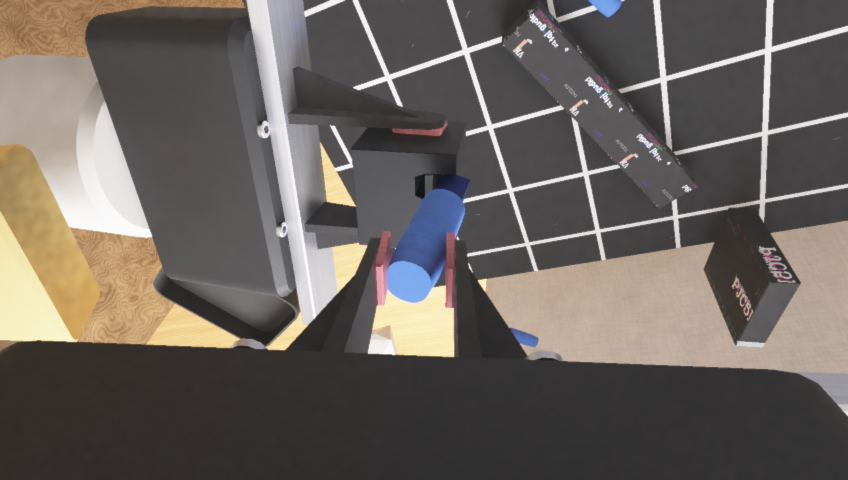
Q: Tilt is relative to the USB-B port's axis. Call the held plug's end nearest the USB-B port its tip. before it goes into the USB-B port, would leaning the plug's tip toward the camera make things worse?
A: yes

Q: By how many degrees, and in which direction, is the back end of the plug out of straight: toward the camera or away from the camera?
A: 5.1°, away from the camera

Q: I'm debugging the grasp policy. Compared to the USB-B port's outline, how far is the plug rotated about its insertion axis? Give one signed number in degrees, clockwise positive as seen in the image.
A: 14.3°

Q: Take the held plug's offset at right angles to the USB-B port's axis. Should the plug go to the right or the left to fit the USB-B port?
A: It should go to the left.

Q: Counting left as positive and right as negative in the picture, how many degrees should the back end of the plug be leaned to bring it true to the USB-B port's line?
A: -5.8°

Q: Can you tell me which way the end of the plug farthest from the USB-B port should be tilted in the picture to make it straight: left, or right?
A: Right

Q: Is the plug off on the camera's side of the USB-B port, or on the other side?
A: the camera's side
